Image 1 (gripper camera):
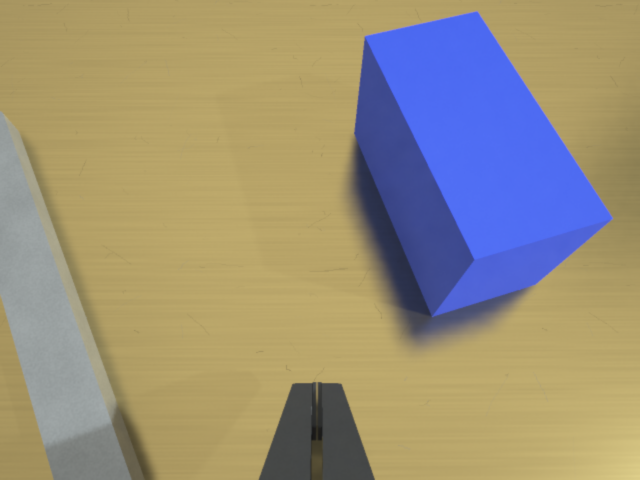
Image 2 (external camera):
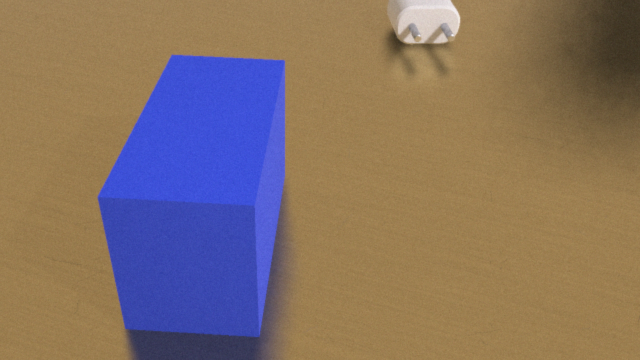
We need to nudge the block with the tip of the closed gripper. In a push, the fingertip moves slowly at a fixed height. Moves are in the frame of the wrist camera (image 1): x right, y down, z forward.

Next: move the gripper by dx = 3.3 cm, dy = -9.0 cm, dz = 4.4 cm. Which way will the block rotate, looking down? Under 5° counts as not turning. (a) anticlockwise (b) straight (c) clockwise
c

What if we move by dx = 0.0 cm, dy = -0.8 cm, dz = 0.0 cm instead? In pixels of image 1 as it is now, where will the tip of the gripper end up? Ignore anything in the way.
[317, 363]

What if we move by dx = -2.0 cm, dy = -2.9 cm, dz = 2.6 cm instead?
[261, 283]

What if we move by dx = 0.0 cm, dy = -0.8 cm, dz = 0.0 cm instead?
[317, 363]
